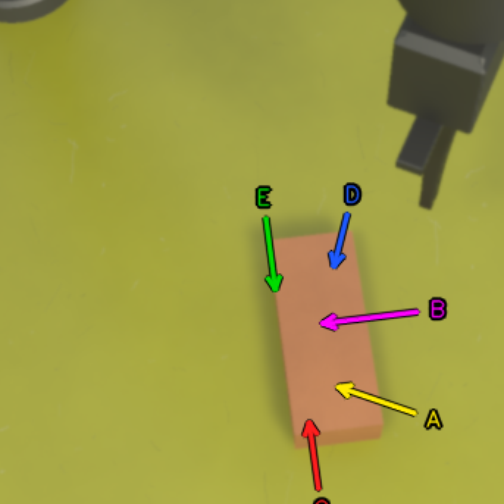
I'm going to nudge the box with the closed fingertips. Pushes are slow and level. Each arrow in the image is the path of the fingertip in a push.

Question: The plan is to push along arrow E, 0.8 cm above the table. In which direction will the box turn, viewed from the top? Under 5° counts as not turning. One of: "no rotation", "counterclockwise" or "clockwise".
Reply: counterclockwise

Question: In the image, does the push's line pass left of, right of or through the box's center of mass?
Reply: Left of it

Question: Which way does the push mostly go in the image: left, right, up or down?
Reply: down

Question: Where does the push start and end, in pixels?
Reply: From [265, 218] to [275, 289]
